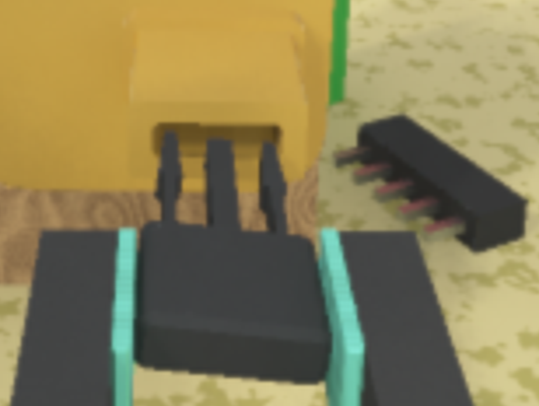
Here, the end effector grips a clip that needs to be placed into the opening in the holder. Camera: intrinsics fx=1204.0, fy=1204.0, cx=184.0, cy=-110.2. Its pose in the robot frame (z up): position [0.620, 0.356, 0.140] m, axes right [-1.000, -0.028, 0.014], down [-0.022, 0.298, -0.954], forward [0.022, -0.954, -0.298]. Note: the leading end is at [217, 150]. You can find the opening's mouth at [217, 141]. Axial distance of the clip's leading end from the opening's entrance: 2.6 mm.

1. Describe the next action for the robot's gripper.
Twist the clip 7° counterclockwise, as seen from its rear end. Then slide it straight in.
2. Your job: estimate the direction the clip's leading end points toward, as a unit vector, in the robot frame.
[0.04, -1.00, 0.00]
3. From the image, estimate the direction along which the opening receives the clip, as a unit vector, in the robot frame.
[0.03, -1.00, 0.00]
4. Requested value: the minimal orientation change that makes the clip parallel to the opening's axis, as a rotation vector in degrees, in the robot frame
[0, 0, -1]
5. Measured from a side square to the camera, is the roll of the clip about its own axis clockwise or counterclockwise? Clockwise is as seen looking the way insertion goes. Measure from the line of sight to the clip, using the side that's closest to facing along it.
Clockwise
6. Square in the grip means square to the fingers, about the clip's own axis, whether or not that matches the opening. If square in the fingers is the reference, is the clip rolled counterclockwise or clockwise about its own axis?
Clockwise
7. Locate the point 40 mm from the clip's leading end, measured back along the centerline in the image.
[231, 332]
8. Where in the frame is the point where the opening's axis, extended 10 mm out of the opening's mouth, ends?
[219, 177]
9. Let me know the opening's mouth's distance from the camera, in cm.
17.9 cm
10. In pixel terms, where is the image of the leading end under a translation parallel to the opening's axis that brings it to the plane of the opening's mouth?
[217, 141]
